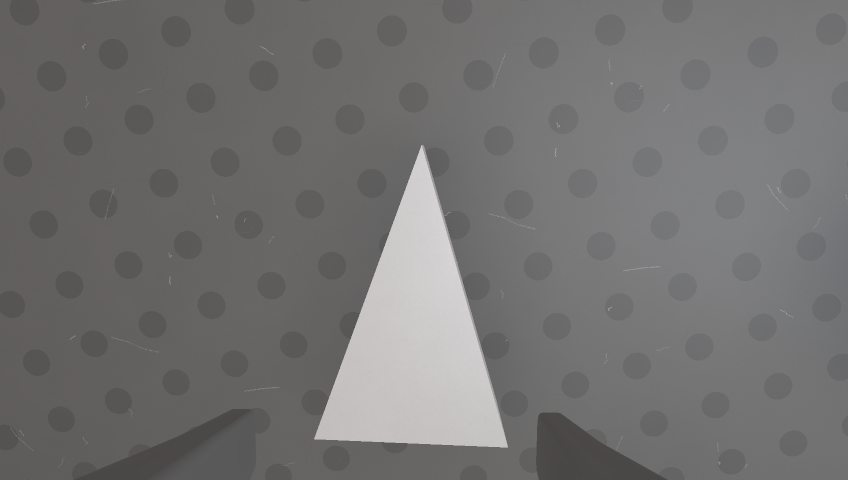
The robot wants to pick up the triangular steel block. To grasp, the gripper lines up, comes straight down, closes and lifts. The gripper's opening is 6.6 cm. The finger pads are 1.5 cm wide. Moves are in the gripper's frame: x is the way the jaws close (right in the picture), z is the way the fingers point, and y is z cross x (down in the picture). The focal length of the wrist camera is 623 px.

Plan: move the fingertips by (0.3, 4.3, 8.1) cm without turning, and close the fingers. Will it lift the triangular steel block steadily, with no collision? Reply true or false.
false

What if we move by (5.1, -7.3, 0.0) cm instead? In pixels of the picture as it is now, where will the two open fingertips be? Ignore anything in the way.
(477, 122) and (784, 123)
